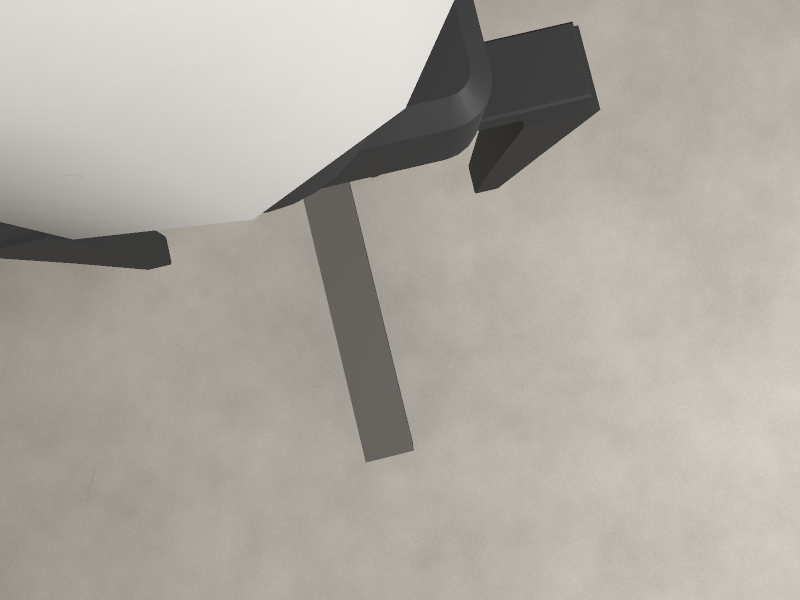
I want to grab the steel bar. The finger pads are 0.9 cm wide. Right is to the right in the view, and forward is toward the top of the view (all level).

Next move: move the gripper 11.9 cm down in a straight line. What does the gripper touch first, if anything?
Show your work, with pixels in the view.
Path of the gripper's tip: [321, 215] to [348, 263]
Height above the table: 10.4 cm to -1.6 cm
After 10.4 cm, a finger hits the table at [449, 243].
Answer: The table
